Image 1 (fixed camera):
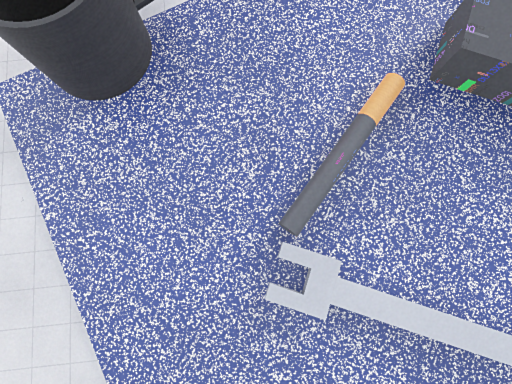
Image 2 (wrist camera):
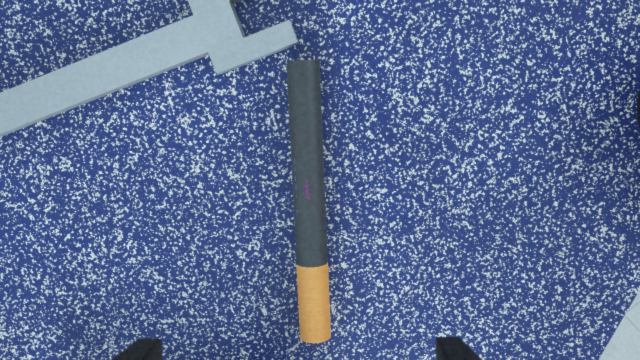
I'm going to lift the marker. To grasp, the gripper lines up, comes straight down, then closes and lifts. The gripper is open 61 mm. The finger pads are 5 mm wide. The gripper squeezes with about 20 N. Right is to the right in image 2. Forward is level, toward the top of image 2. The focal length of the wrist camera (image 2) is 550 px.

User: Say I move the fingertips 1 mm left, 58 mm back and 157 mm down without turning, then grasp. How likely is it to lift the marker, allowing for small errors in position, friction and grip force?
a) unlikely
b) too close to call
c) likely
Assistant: c

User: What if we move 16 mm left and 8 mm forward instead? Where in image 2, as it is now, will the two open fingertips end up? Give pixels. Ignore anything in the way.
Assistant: [87, 315] and [361, 313]

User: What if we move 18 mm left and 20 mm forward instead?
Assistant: [78, 261] and [356, 258]

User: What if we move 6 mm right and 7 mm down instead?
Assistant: [196, 335] and [456, 333]

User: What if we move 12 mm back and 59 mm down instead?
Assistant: [219, 299] and [403, 298]

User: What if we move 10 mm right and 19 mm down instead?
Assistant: [225, 314] and [463, 312]

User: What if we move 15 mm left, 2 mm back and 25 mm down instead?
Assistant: [138, 310] and [362, 308]
